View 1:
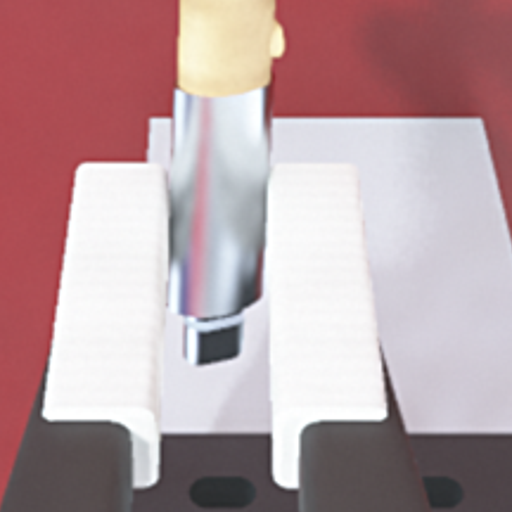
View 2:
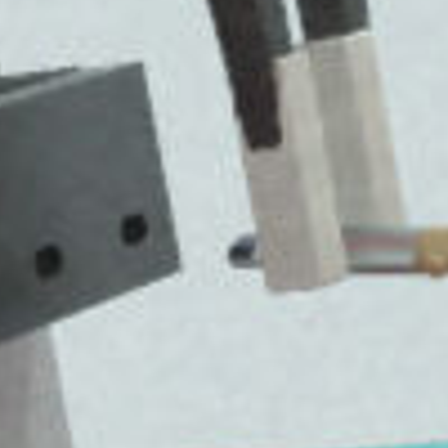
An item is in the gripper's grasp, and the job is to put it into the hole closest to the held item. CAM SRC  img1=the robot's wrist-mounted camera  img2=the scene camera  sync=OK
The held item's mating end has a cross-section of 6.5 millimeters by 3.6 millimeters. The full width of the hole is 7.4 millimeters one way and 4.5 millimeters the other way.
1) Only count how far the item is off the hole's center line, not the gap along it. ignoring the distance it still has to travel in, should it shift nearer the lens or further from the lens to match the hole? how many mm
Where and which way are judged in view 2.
nearer the lens, 2 mm

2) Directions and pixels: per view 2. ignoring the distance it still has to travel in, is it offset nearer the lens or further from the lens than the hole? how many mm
further from the lens, 2 mm

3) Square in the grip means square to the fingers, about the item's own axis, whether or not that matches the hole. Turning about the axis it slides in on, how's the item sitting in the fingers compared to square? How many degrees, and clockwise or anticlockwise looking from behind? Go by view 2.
21 degrees anticlockwise

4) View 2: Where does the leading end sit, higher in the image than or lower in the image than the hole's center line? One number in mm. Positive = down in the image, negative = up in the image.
5

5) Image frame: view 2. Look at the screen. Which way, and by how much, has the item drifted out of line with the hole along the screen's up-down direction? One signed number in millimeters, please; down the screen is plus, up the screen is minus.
+5 mm

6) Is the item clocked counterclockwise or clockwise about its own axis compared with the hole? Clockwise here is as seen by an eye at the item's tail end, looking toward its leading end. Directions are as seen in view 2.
Counterclockwise

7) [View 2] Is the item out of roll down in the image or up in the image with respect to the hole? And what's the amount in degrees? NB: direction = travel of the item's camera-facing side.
Down, 21°

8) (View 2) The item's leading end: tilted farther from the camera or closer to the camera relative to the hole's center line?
Farther

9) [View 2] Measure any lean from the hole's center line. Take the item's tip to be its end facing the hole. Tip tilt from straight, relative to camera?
2° away from the camera.
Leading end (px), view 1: [212, 352]
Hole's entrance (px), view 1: [222, 492]
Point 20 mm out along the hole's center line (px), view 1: [221, 363]
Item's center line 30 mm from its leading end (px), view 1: [223, 100]
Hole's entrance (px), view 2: [133, 229]
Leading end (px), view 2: [238, 250]
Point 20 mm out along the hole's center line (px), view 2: [247, 217]
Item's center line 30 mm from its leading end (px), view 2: [415, 251]
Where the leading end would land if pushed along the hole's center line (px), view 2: [143, 260]
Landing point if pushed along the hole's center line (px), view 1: [214, 458]
